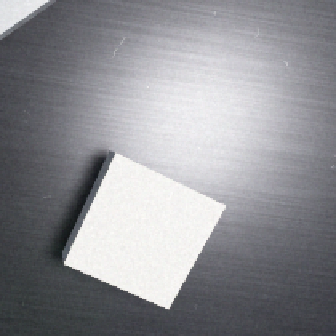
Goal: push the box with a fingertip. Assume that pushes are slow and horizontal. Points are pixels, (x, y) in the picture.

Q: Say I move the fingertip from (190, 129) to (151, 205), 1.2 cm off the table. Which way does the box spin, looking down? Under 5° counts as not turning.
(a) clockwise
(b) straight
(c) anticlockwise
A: b

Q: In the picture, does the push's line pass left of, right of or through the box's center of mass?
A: Through it

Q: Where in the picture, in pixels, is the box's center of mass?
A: (139, 230)

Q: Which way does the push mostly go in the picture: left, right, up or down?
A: down
